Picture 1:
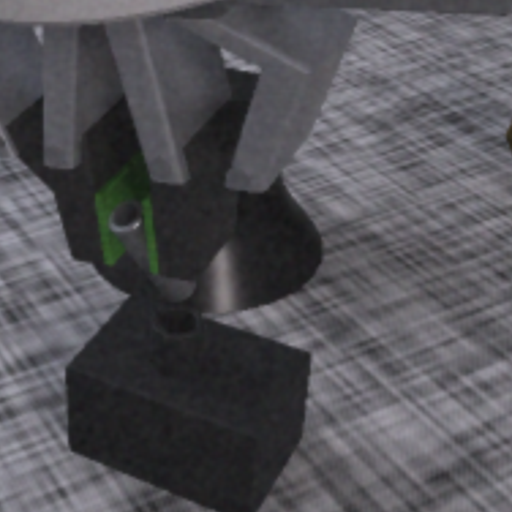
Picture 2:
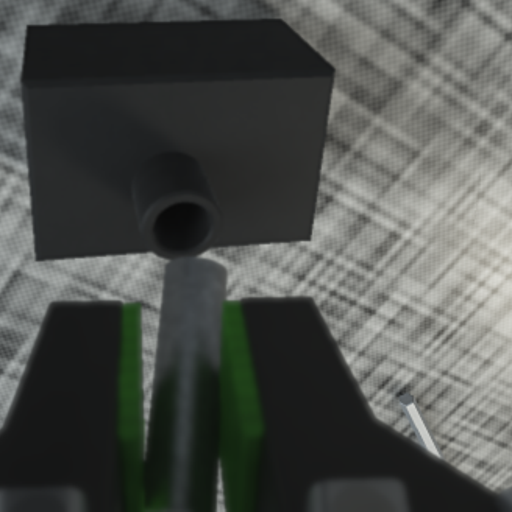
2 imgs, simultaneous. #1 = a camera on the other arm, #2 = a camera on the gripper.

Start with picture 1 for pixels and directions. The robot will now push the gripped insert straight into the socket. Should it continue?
Not yet. Tilt the gripped insert's rear end 23 degrees right and 21 degrees farther from the camera, pivoting on its leading end. Then slide it straight in.
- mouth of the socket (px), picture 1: (178, 319)
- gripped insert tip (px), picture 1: (178, 285)
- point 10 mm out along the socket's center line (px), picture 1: (179, 283)
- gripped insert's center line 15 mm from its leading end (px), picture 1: (150, 248)
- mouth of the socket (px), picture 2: (182, 228)
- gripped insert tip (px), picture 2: (196, 270)
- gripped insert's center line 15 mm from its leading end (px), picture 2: (186, 393)
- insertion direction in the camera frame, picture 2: [-0.15, -0.44, 0.88]
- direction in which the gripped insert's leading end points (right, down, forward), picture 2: [0.10, -0.80, 0.59]
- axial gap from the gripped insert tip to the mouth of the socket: 9.4 mm
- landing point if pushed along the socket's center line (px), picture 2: (182, 228)
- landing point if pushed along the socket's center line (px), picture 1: (177, 320)
